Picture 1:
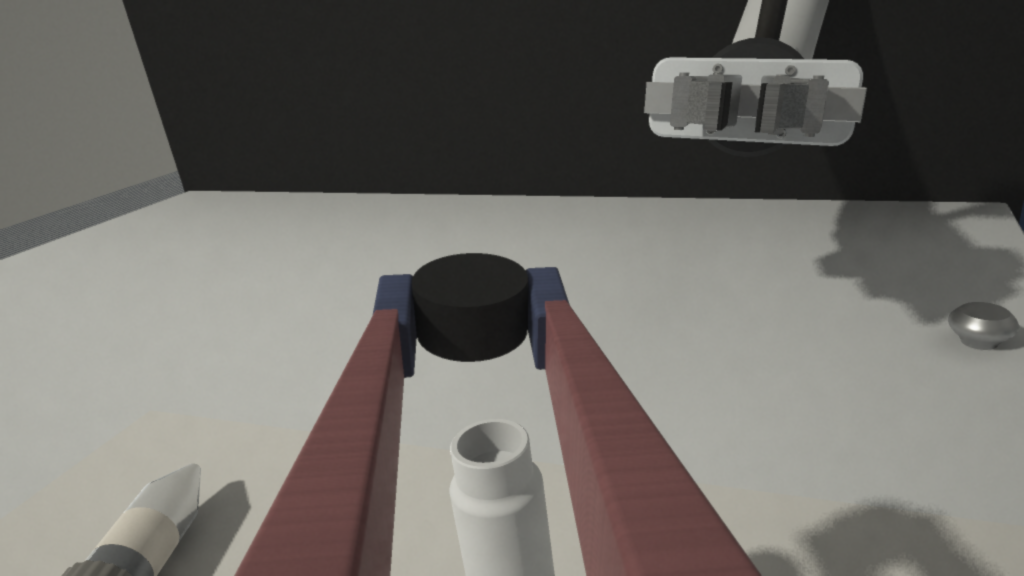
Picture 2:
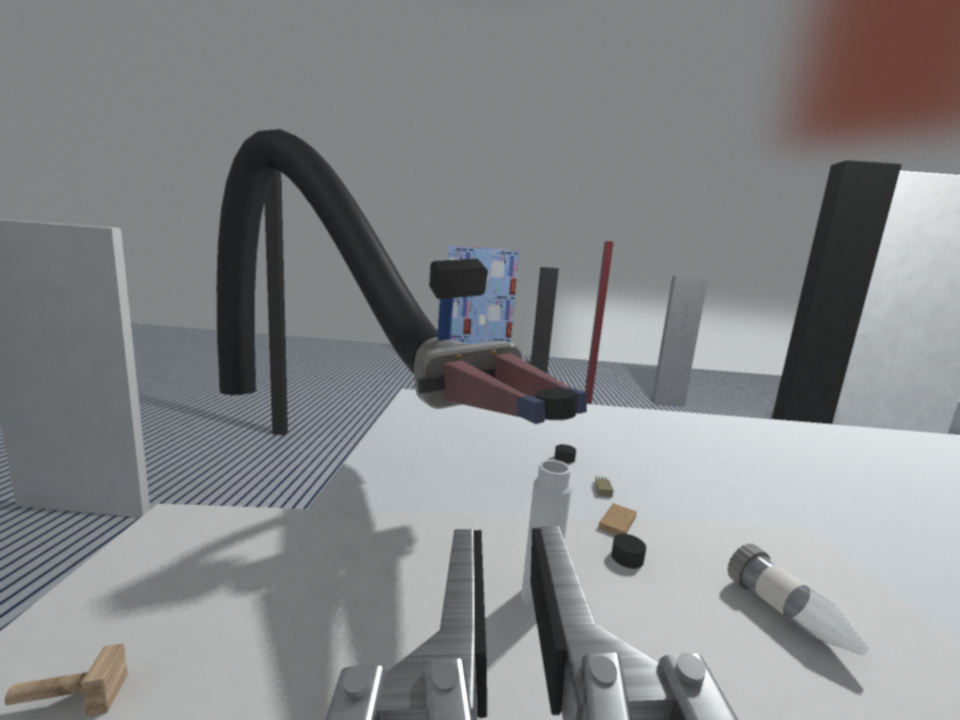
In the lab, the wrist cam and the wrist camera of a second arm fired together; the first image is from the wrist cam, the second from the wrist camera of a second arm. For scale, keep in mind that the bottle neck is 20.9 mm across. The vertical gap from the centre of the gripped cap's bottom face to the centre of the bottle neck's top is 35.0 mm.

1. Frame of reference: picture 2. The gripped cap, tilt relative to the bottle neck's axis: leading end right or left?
right
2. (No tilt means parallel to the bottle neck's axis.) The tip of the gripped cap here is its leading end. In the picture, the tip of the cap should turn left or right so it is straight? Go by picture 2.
left
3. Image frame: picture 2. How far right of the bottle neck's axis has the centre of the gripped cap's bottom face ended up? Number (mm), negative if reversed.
-3.1
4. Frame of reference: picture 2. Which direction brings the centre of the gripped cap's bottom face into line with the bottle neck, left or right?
right
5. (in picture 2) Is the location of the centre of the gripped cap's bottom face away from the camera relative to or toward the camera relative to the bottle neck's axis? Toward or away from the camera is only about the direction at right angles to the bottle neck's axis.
away
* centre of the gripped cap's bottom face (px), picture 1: (472, 330)
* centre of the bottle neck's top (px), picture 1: (489, 441)
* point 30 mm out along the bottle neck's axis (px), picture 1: (473, 340)
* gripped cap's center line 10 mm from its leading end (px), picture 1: (470, 293)
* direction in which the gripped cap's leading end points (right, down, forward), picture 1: [0.01, 0.88, 0.48]
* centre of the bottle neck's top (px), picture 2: (554, 466)
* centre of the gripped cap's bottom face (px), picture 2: (556, 414)
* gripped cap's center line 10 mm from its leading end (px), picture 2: (555, 399)
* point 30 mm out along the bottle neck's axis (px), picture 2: (560, 423)
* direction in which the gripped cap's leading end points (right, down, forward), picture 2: [0.06, 0.98, 0.18]
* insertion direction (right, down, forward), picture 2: [-0.07, 0.97, 0.22]
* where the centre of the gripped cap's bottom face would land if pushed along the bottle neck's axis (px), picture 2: (550, 463)
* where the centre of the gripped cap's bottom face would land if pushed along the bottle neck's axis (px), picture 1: (491, 451)
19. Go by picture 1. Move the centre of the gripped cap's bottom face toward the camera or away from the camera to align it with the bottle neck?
away
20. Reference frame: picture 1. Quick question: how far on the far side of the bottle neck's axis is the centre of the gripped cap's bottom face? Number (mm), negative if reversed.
-4.5
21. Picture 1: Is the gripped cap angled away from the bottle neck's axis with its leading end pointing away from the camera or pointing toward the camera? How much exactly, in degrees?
away, 5°
